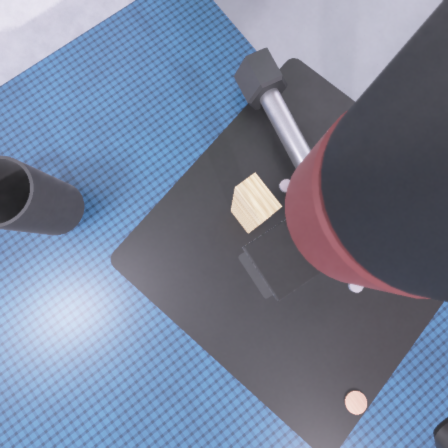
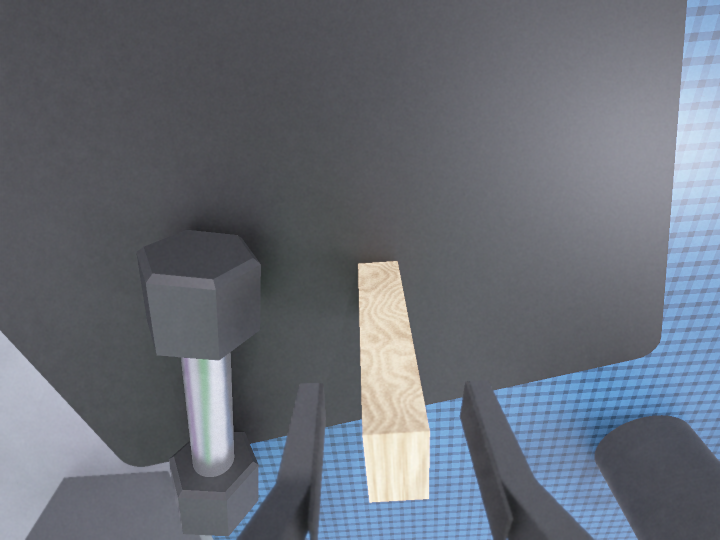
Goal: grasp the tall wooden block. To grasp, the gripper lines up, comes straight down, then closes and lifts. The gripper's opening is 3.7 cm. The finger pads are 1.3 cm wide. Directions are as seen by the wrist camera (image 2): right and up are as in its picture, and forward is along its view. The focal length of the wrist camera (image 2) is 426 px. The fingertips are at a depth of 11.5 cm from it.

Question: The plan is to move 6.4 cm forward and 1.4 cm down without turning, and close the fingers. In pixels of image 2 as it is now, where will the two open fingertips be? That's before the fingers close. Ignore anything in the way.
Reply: (338, 386) and (426, 384)

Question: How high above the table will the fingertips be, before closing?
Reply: 6.1 cm

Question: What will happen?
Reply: It's held firmly, and lifts cleanly.
